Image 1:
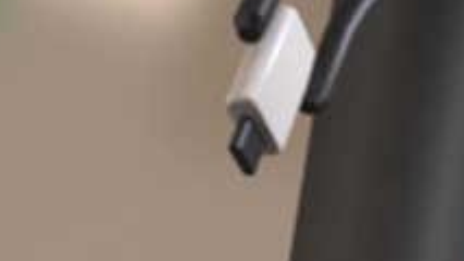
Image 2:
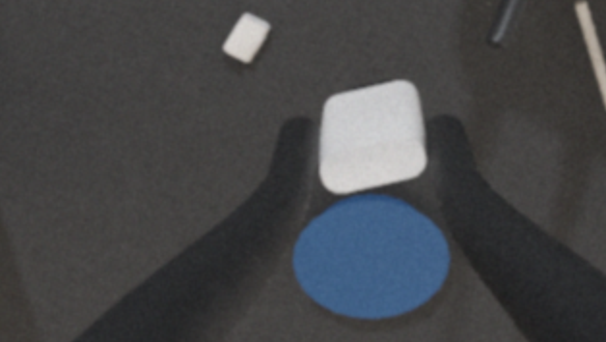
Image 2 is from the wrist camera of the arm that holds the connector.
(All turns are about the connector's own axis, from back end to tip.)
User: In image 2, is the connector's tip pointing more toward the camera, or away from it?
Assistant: Away
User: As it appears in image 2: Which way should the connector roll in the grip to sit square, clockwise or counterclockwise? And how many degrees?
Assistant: 13° clockwise
